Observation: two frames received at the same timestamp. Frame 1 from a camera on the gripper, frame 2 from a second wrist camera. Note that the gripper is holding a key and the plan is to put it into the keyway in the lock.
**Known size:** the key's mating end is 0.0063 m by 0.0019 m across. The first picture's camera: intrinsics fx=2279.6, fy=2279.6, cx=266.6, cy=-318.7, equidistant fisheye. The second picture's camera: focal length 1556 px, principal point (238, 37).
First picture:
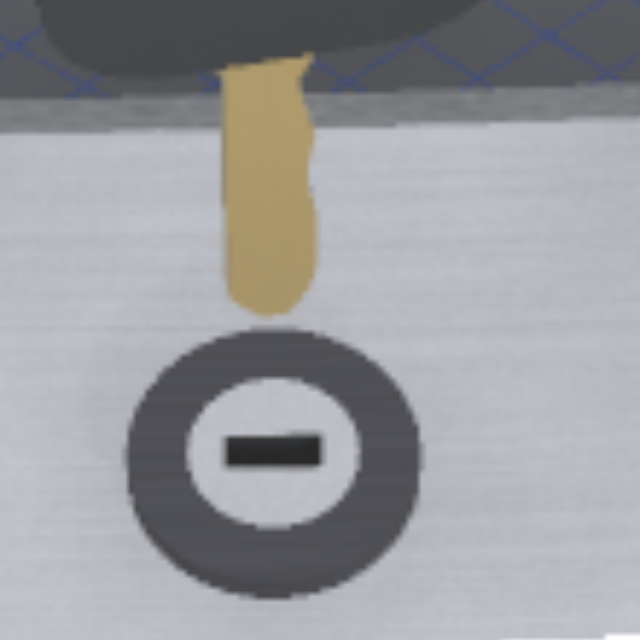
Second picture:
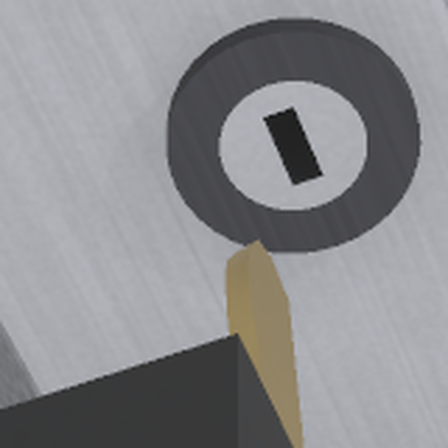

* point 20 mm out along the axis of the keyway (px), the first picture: (269, 303)
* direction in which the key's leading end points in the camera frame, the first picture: [0.00, 0.73, 0.69]
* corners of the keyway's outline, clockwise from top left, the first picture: (223, 436), (322, 434), (323, 467), (223, 469)

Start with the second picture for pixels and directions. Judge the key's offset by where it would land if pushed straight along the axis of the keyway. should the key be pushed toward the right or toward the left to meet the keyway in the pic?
toward the right
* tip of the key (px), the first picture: (273, 302)
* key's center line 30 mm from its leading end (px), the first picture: (275, 32)
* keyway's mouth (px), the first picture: (273, 451)
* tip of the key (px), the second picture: (253, 254)
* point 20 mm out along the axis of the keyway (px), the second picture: (304, 285)
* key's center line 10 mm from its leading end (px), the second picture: (259, 332)
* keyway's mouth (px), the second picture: (293, 146)
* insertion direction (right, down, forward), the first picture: [0.02, 0.75, 0.67]

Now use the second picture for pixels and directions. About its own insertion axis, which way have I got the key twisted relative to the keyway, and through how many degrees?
Counterclockwise, through 11 degrees.

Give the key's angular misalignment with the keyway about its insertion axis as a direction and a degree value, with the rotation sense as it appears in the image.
anticlockwise 11 deg

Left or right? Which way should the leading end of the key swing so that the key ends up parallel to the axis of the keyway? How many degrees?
right, 1°

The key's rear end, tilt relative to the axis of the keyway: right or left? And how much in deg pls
right, 1°
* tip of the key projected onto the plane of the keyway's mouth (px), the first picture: (275, 407)
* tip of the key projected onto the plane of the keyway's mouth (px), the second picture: (251, 158)
